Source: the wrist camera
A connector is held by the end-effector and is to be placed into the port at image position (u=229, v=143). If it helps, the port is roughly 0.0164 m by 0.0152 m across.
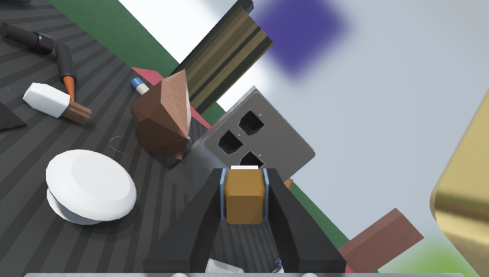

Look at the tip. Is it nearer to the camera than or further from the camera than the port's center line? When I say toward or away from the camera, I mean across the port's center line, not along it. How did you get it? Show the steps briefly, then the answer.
Tip at (244, 176), port at (229, 143)
Gap along the axis ≈ 44.3 mm
Pushed straight in, it lands at (242, 150)
Its miss has a component of 7.0 px further from the camera
Scale that way ≈ 1.18 px/mm
Offset = 7.0 / 1.18 = 5.9 mm
Final answer: further
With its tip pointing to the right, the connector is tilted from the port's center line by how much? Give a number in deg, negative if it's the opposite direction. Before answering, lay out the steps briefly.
Tip at (244, 176)
30 mm back along its center line: (244, 202)
If it were straight, that would be at (246, 203)
The difference has a component of 1.9 px to the left
At about 1.98 px/mm, that's 1.9 / 1.98 = 1.0 mm
Its back end leans asin(1.0 / 30) = 2° that way, so its tip points to the right
Final answer: 2
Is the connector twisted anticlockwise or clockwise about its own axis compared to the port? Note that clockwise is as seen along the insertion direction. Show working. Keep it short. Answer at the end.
Across its tip, its midline runs from (231, 176) to (257, 176)
Matched to the port, that would run from (235, 167) to (253, 184)
So it's rolled about 46° anticlockwise
Final answer: anticlockwise
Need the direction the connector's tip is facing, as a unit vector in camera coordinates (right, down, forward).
[0.00, -0.29, 0.96]
